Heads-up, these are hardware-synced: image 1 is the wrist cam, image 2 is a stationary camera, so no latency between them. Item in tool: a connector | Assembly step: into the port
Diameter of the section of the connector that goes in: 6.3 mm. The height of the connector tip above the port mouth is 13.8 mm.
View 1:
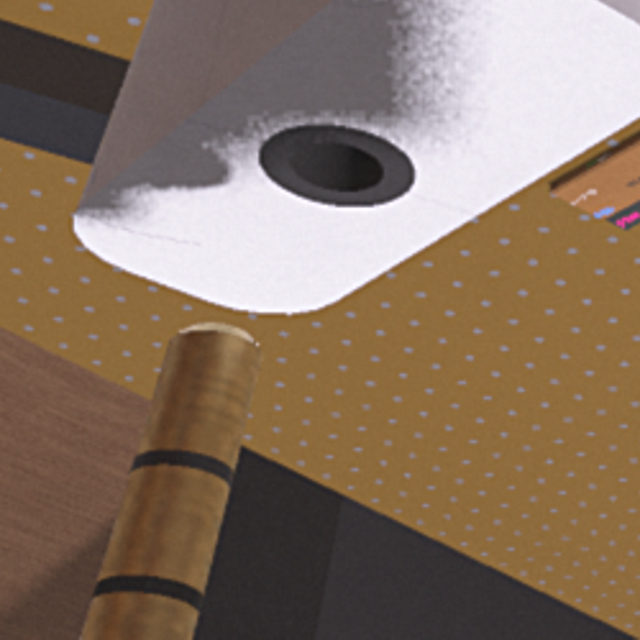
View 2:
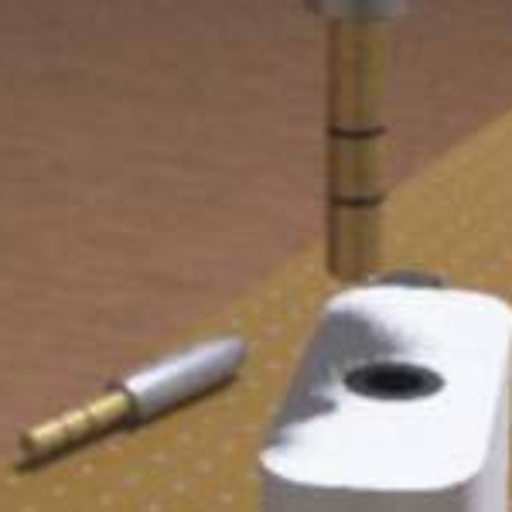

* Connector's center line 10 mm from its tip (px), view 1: [179, 483]
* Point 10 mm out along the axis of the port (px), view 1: [309, 288]
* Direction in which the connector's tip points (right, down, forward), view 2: [-0.03, 0.93, 0.37]
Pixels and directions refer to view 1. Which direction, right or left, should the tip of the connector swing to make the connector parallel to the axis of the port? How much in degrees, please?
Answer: 0°
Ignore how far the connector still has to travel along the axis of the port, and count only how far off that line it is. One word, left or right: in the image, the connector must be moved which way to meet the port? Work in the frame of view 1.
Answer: right
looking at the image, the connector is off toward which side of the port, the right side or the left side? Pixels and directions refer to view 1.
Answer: the left side
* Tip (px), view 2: [355, 276]
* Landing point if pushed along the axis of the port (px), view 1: [266, 165]
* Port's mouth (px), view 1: [337, 167]
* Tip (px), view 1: [219, 337]
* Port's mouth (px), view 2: [394, 381]
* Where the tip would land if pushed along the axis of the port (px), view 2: [354, 392]
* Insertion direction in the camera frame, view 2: [-0.03, 0.93, 0.37]
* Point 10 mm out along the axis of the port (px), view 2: [395, 299]
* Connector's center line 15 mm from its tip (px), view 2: [355, 144]
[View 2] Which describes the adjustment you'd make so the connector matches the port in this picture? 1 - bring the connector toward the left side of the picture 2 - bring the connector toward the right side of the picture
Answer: 2
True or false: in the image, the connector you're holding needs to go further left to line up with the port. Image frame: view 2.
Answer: False
